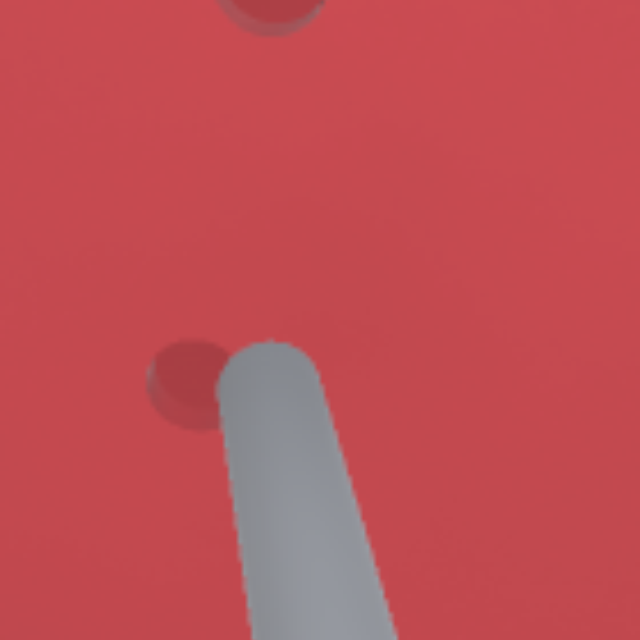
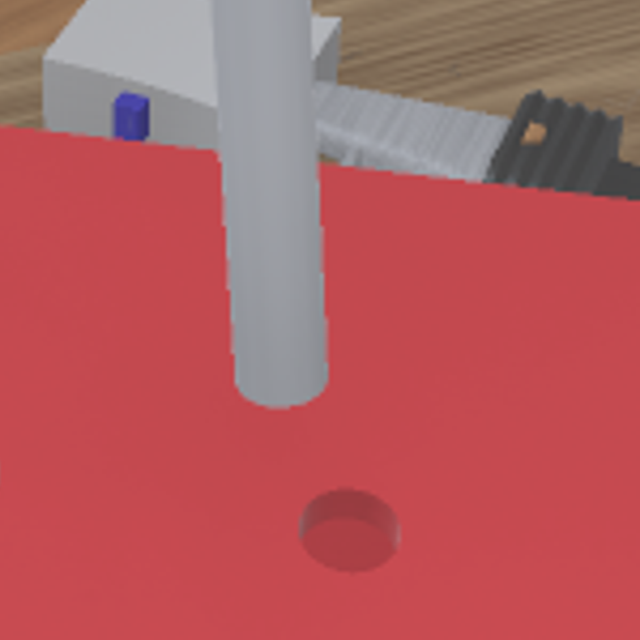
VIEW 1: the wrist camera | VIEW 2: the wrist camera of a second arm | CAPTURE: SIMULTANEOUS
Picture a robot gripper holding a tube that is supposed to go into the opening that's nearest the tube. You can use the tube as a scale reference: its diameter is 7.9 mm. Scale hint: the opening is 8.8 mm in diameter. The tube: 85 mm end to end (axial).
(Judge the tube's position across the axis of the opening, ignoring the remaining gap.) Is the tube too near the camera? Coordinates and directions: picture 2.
No
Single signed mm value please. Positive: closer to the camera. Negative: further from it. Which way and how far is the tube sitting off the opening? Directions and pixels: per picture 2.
-6.7
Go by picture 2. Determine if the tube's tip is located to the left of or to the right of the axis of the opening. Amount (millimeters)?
6.7 mm left
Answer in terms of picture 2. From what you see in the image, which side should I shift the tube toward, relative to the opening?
The right
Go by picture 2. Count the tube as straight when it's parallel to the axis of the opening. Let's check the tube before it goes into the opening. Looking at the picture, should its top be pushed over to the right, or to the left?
Right
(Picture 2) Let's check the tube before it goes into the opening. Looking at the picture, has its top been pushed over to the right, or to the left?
Left
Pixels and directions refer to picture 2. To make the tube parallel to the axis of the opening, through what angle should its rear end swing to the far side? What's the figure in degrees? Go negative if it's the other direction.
-11
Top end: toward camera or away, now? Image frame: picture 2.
away
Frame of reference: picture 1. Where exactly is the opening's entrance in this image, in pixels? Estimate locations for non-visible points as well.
(196, 386)
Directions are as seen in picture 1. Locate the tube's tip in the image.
(268, 389)
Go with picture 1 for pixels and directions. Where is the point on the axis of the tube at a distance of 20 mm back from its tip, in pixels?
(295, 512)
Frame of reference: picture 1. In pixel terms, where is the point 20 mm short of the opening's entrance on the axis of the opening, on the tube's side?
(153, 511)
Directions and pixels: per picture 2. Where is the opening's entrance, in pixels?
(349, 530)
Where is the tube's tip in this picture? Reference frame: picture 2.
(281, 378)
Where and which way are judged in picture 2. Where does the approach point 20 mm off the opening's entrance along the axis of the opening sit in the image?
(363, 370)
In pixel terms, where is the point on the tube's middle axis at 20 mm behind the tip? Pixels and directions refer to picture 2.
(270, 177)
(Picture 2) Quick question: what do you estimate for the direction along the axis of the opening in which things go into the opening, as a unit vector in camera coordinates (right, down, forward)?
[-0.02, 0.80, 0.59]
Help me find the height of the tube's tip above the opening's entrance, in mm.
10.8
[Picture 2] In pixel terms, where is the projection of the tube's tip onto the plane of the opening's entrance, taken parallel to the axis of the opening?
(276, 461)
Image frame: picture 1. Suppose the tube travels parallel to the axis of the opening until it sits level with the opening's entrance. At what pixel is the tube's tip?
(284, 328)
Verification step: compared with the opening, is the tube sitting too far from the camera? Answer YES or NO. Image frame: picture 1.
NO
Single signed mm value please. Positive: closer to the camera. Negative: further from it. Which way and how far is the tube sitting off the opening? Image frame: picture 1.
7.6
